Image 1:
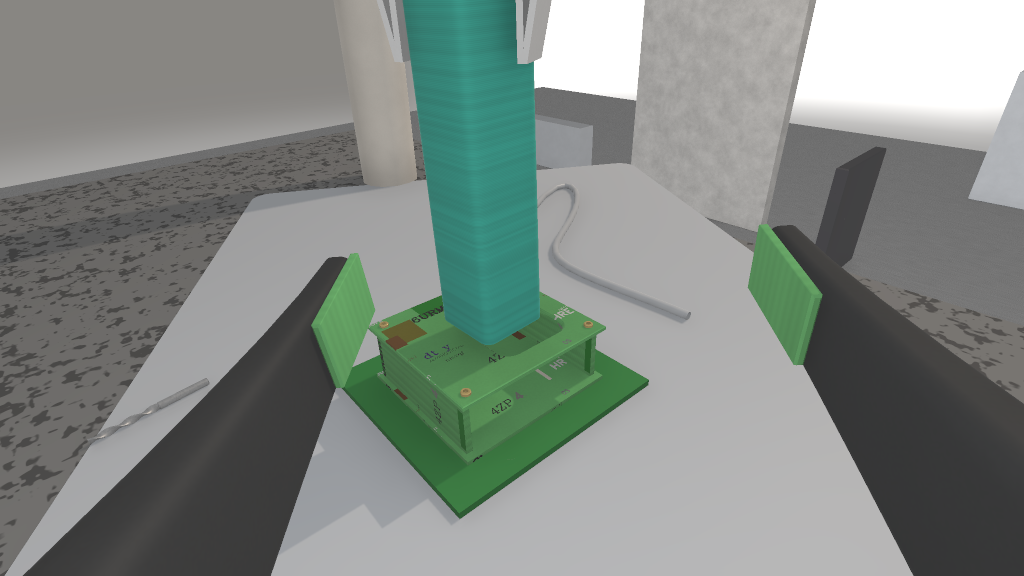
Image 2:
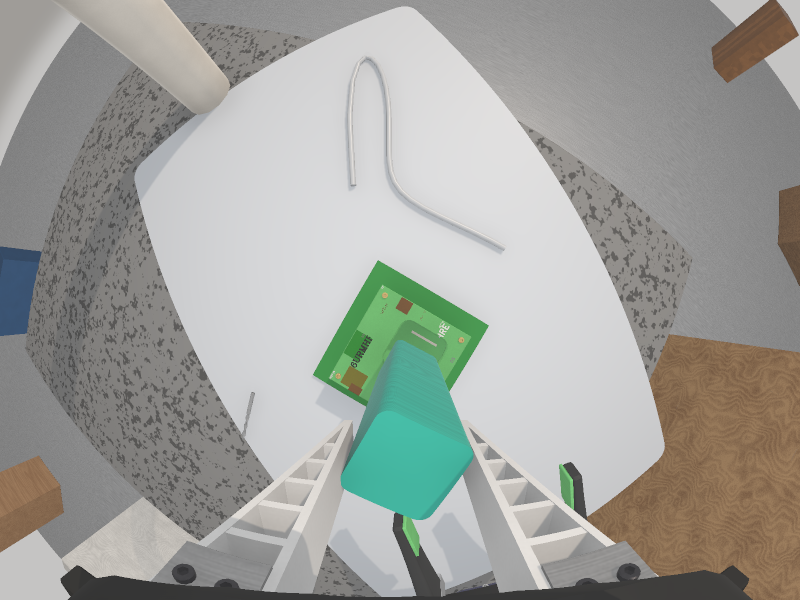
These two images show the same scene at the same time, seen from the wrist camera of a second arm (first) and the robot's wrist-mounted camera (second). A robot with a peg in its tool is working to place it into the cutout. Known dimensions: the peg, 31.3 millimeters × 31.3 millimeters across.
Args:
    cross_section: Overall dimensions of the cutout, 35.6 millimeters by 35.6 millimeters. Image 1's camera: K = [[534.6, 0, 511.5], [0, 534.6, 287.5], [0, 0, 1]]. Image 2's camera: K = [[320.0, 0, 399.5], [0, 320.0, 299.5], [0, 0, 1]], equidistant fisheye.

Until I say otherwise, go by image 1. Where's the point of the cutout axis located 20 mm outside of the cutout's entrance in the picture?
(510, 285)
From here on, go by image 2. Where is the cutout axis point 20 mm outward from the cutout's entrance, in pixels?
(415, 358)
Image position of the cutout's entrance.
(414, 352)
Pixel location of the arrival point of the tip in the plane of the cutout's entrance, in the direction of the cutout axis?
(407, 365)
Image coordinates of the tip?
(407, 368)
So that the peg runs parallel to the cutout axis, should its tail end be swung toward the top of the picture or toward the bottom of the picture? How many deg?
1 degree up
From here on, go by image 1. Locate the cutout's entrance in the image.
(511, 324)
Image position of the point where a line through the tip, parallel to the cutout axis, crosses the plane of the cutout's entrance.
(493, 333)
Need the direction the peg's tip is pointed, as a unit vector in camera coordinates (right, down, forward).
[0.05, 0.86, 0.51]
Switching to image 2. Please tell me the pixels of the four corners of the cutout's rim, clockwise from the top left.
(405, 318), (449, 343), (423, 386), (380, 361)
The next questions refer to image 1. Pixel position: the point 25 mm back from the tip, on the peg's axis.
(488, 264)
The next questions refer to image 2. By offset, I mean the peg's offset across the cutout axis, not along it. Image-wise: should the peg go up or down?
Up
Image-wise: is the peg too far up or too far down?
Too far down
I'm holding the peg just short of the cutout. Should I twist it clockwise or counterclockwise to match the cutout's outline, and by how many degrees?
Clockwise, 2 degrees.
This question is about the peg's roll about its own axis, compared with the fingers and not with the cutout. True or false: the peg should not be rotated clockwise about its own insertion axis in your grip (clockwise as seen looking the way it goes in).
True
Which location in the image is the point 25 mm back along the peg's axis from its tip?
(407, 378)
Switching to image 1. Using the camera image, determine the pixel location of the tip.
(492, 316)
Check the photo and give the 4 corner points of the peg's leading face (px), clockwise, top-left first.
(440, 317), (495, 289), (544, 315), (488, 347)
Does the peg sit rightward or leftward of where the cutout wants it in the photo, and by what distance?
Leftward, 8 mm
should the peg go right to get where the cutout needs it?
yes
